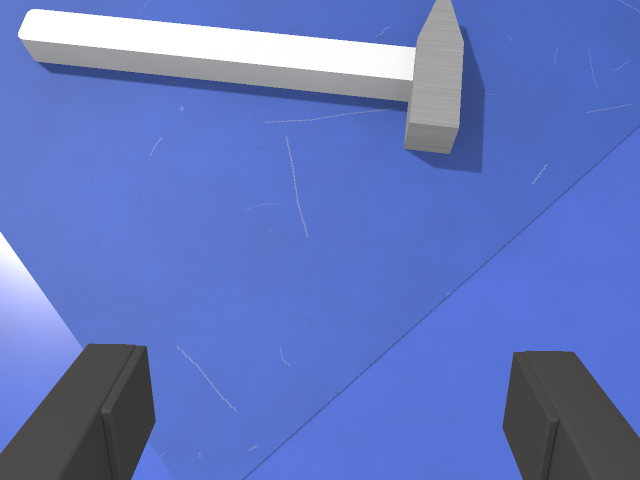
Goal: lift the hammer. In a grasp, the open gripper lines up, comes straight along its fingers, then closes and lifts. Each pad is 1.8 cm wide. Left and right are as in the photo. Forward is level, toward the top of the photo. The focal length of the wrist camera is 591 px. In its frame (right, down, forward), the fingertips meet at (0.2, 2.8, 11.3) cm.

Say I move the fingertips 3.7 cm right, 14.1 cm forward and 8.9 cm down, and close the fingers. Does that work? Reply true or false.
true

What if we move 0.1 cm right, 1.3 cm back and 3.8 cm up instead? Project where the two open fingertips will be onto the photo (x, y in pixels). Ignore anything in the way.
(63, 436) and (613, 446)
